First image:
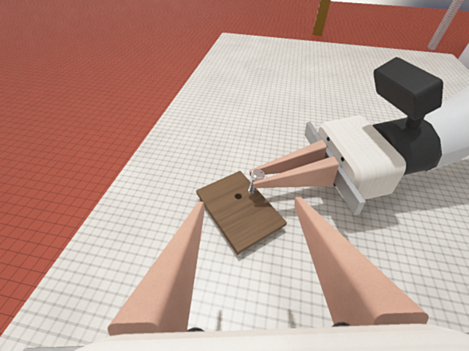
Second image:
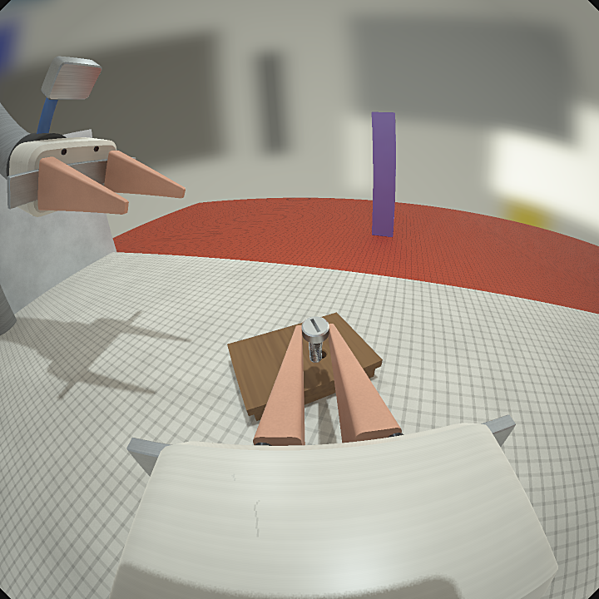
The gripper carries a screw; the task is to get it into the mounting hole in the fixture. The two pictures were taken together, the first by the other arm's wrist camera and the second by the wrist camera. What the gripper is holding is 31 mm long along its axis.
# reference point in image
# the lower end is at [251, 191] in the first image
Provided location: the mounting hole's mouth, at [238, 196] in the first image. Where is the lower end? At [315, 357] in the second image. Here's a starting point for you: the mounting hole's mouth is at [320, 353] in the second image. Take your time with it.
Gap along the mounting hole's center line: 10.5 mm
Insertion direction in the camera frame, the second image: [0.06, 0.85, 0.52]
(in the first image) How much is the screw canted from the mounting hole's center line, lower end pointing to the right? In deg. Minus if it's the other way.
-10.5
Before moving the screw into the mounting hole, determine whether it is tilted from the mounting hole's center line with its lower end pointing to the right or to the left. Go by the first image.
Left
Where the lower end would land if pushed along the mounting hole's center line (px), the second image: [316, 369]
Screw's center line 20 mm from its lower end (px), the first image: [255, 180]
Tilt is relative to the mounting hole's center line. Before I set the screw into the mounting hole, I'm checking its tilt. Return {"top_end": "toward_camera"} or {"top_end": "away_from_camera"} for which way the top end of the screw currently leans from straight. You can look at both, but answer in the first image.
{"top_end": "away_from_camera"}
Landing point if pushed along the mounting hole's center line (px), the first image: [250, 196]
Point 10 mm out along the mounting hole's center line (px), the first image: [238, 190]
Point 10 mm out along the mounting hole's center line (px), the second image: [320, 343]
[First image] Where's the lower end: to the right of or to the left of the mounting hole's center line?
Right
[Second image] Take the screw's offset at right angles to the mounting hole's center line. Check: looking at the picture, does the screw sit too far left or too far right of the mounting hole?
Too far left
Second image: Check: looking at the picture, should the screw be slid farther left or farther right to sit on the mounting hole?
Farther right
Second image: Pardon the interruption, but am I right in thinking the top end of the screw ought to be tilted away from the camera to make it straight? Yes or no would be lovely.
Yes
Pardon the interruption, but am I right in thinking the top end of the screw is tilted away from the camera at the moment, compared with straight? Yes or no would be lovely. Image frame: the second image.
No
